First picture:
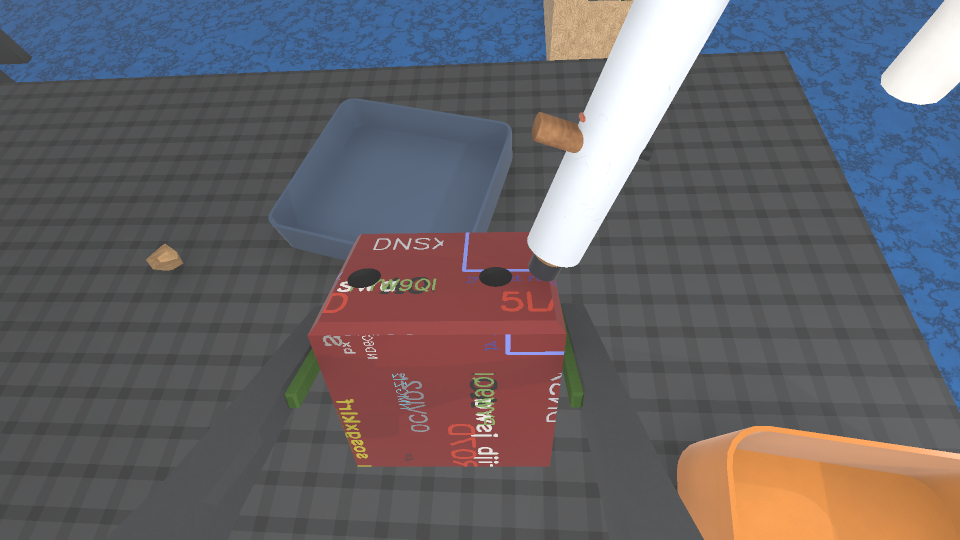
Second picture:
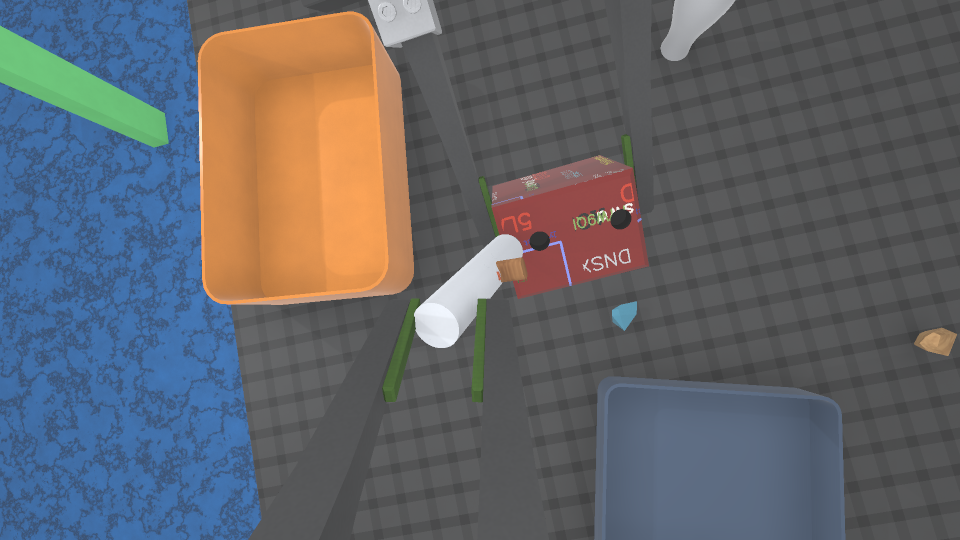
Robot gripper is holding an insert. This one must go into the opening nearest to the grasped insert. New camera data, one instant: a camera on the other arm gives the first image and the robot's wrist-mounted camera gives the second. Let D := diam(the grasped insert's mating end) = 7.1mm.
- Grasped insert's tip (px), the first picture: [542, 271]
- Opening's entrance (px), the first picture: [495, 276]
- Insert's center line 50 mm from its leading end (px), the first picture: [662, 34]
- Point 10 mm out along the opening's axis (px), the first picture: [495, 240]
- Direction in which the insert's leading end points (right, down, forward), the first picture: [-0.29, 0.73, 0.61]
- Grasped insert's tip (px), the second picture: [511, 244]
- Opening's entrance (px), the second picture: [539, 241]
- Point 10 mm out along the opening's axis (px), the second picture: [542, 248]
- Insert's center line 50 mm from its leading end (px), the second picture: [460, 299]
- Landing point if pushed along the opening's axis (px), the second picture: [511, 242]
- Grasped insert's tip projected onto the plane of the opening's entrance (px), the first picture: [541, 282]
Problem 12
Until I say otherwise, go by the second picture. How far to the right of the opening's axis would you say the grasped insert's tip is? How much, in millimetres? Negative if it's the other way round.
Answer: -10.8
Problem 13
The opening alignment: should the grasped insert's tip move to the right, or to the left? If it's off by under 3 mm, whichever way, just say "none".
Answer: Right
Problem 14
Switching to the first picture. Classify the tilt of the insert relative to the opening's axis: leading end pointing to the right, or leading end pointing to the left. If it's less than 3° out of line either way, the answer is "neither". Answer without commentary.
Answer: Left
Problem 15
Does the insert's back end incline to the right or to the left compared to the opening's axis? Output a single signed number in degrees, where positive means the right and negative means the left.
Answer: 18.4
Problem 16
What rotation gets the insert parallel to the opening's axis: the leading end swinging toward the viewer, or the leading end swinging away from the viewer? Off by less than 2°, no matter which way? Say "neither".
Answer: Toward
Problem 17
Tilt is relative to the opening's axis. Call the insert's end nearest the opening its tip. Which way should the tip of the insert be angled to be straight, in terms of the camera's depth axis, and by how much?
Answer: Toward the camera, 2.6°
